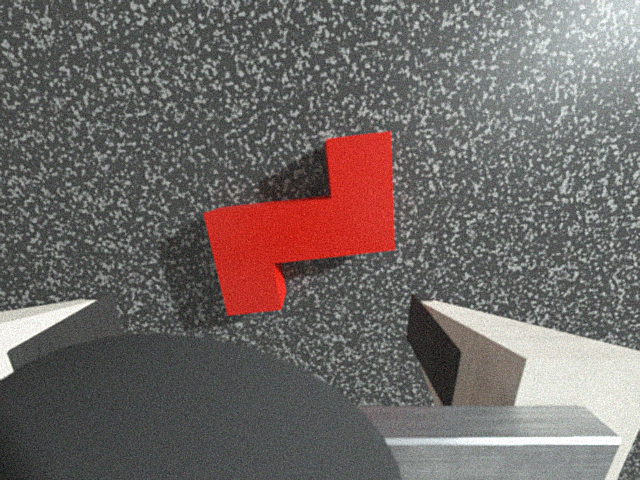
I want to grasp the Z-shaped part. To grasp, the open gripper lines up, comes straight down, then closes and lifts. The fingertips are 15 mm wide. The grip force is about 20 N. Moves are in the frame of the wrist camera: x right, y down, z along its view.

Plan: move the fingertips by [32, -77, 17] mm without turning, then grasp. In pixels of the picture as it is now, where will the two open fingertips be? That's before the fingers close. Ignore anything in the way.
[229, 118] and [468, 121]

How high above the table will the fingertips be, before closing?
10 mm

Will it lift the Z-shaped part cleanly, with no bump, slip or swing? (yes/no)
yes

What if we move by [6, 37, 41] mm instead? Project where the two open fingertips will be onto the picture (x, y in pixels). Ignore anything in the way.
[197, 362] and [390, 362]

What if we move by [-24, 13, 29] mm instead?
[119, 323] and [333, 323]

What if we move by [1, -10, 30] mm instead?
[174, 275] and [386, 276]

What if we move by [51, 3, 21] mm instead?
[277, 308] and [506, 309]
